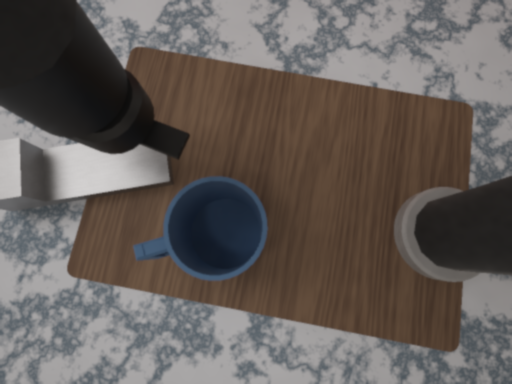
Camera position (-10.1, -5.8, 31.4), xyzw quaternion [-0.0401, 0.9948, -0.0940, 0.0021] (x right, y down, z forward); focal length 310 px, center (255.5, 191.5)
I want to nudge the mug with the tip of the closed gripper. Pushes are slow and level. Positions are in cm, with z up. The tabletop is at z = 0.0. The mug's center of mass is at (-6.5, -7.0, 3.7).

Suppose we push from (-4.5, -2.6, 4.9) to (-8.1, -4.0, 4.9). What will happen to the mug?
It slides, and turns counterclockwise by about 25° (seen from above).
